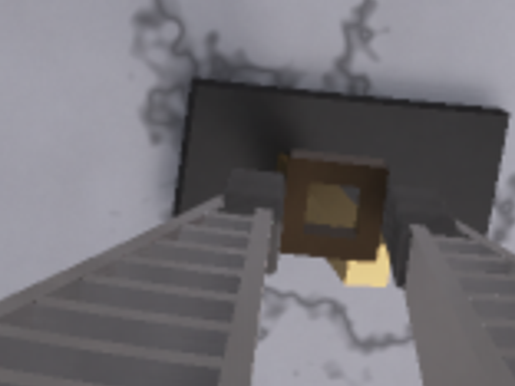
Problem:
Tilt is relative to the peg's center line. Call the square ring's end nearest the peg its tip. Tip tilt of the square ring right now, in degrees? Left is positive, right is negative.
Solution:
-14°

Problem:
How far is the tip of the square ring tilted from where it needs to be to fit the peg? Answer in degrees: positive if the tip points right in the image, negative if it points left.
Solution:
+14°

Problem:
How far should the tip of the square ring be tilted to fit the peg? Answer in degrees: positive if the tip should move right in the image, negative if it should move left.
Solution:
-14°

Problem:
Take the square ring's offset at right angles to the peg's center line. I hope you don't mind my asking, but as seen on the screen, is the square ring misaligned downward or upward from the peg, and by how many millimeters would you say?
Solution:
Upward, 15.6 mm

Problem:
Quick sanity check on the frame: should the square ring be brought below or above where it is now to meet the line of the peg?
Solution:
Below

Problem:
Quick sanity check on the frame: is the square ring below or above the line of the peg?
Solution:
Above

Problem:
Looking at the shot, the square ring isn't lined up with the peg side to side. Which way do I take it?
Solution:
Right
